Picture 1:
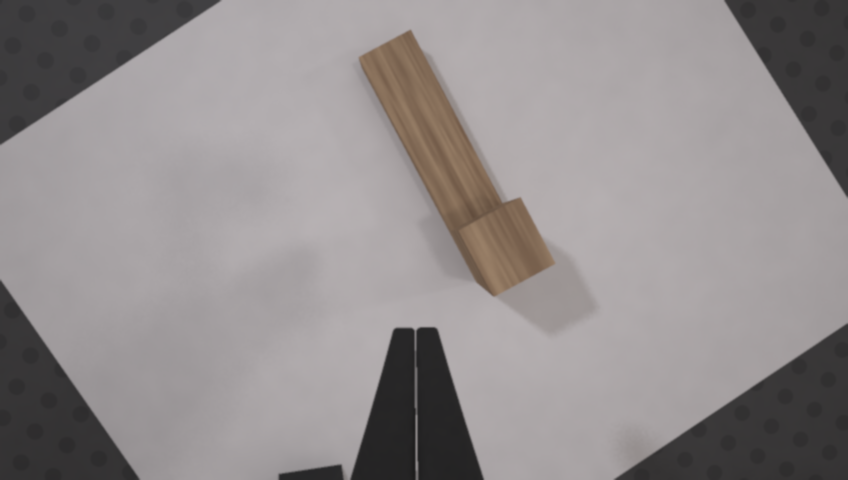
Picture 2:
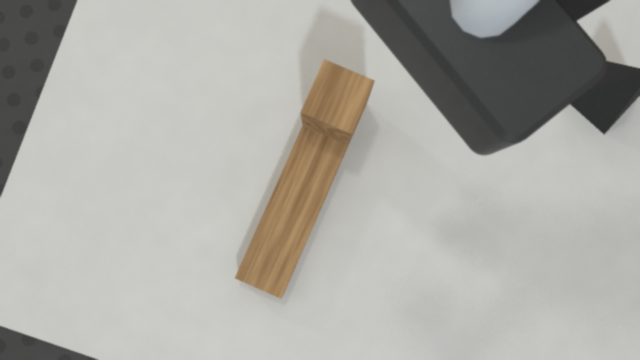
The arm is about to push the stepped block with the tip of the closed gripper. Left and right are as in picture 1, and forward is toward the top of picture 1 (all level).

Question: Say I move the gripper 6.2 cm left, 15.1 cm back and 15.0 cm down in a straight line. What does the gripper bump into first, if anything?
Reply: The pyramid
